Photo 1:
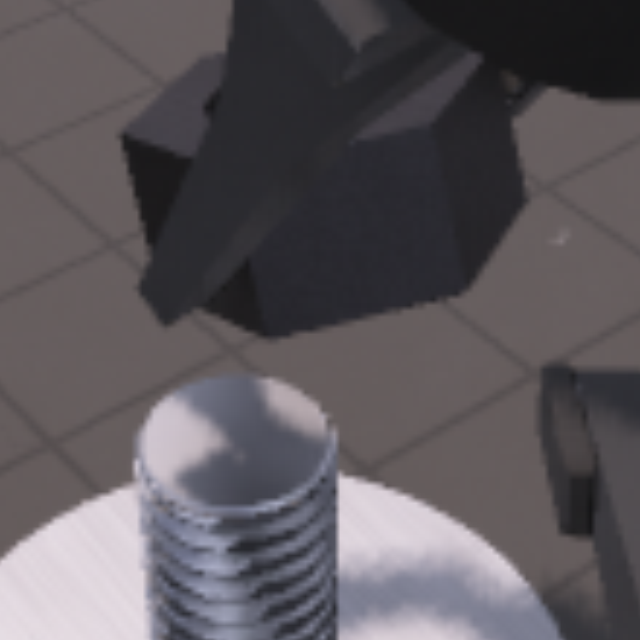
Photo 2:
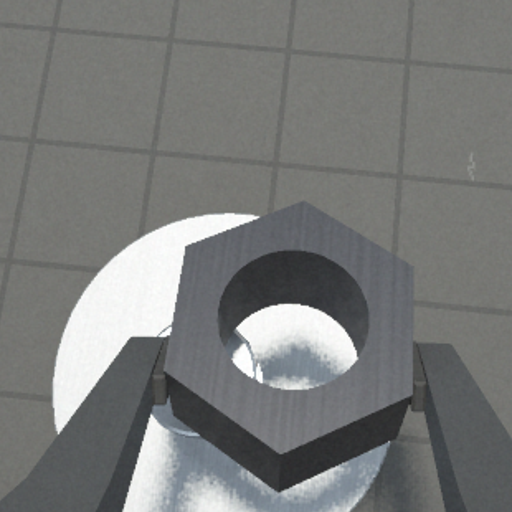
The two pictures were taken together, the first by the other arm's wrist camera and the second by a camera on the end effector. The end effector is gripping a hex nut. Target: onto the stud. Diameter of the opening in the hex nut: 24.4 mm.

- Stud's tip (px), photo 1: (235,438)
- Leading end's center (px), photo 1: (344,248)
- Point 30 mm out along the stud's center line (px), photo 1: (226,233)
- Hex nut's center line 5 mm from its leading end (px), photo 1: (335,209)
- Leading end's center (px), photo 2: (290,366)
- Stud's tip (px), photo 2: (198,374)
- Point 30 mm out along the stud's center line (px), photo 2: (181,360)
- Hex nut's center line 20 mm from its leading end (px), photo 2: (293,317)
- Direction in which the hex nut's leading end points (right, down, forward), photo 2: [-0.01, 0.58, 0.81]
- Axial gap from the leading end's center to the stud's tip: 17.7 mm
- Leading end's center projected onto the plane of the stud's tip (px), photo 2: (290,374)
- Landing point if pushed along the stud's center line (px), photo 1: (345,364)
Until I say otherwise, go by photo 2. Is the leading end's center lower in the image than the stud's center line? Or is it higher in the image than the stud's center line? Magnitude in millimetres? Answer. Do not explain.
Higher, 0.1 mm
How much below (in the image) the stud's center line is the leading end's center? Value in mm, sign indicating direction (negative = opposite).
-0.1
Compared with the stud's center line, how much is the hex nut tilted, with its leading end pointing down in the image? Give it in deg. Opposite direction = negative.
18
